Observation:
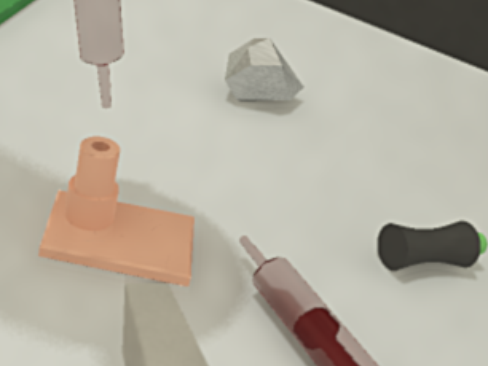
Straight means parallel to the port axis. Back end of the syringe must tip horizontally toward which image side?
Right
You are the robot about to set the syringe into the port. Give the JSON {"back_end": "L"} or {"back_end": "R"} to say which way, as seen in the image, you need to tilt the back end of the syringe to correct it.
{"back_end": "R"}
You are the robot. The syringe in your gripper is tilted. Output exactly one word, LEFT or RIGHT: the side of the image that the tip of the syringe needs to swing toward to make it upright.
LEFT
